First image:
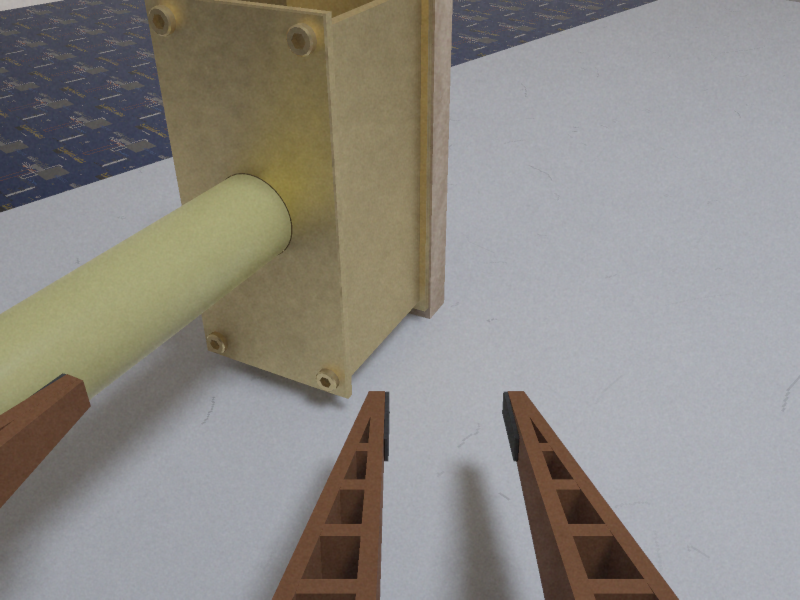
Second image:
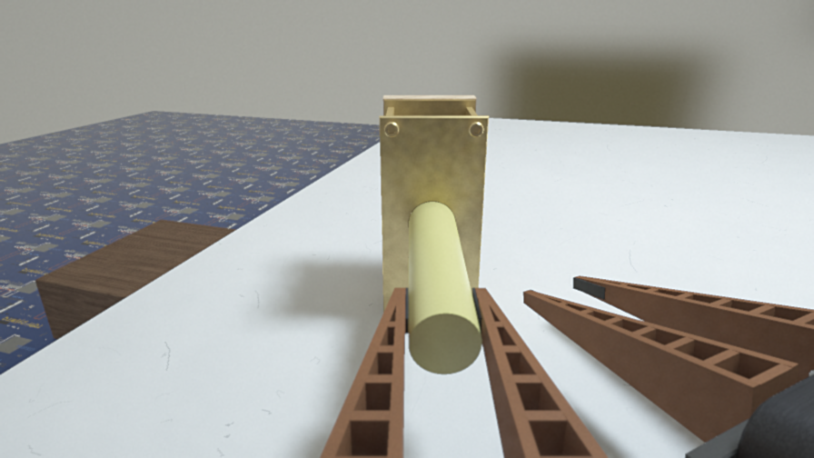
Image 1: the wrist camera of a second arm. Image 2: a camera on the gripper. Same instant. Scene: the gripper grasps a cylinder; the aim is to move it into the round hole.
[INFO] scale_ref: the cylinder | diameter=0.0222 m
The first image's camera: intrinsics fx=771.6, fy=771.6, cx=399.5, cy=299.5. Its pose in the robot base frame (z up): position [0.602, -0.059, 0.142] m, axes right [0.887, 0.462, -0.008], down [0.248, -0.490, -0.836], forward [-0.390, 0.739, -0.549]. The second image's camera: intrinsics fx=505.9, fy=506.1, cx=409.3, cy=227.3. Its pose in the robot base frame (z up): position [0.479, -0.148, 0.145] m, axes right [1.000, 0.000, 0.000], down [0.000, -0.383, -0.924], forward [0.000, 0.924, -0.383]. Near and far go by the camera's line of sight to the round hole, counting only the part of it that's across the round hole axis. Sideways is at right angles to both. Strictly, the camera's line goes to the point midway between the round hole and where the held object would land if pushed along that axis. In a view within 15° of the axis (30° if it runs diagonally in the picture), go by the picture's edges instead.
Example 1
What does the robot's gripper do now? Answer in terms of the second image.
It's lined up and straight, so guide it straight in.
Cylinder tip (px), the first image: [253, 216]
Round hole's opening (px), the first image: [254, 216]
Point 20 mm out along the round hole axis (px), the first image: [201, 251]
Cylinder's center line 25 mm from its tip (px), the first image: [186, 262]
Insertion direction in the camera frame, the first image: [0.46, -0.49, 0.74]
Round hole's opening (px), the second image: [431, 223]
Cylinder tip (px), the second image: [431, 223]
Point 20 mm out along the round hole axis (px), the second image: [433, 240]
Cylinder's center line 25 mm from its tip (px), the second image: [434, 245]
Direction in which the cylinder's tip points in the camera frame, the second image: [0.00, -0.38, 0.92]
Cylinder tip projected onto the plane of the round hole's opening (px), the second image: [431, 223]
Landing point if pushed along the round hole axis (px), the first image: [254, 216]
